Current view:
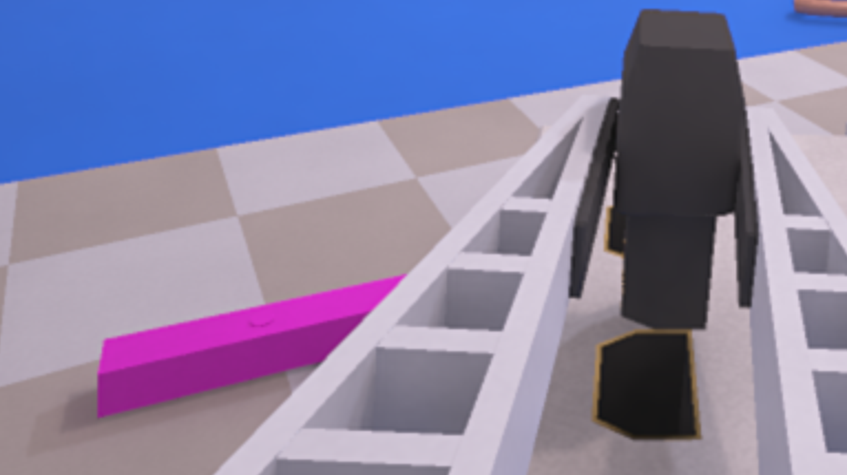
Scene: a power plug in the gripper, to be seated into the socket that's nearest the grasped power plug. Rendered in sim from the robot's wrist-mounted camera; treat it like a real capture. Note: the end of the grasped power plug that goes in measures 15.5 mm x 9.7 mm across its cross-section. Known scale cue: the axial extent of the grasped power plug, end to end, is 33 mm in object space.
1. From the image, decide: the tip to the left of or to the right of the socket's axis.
Right
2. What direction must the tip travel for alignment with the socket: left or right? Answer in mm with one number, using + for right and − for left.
-0.9
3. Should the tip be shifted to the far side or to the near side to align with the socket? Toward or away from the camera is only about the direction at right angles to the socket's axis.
Near side
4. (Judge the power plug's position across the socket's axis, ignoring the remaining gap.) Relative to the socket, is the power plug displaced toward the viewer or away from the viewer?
Away from the viewer
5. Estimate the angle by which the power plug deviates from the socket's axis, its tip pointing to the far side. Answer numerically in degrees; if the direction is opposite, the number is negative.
0
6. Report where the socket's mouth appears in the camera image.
x=645, y=380
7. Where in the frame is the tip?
x=661, y=289
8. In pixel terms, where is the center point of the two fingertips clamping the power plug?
x=675, y=130
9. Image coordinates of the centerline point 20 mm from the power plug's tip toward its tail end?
x=675, y=133
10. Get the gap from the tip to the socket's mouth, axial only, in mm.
5.5
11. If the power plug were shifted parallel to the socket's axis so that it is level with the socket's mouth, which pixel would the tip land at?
x=658, y=331
